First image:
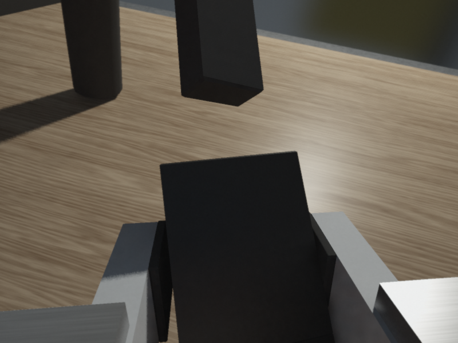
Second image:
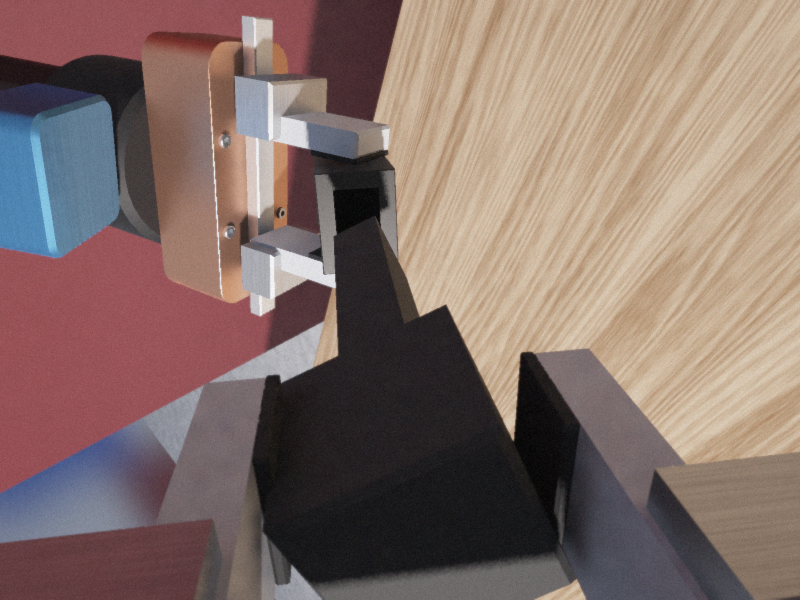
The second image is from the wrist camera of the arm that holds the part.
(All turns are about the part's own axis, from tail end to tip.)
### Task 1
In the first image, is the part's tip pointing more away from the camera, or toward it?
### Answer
Toward

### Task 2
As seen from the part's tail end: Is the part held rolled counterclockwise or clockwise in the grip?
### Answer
Counterclockwise

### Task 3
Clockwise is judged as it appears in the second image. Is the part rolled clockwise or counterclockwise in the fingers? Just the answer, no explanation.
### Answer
Counterclockwise

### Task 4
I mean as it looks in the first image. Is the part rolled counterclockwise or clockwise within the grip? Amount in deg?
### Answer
Clockwise, 23.6°
